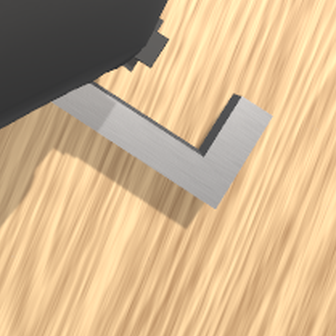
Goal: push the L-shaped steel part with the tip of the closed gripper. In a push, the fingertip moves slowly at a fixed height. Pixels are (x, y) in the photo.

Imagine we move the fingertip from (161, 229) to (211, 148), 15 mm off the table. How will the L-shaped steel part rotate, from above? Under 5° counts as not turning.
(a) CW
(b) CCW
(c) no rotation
b
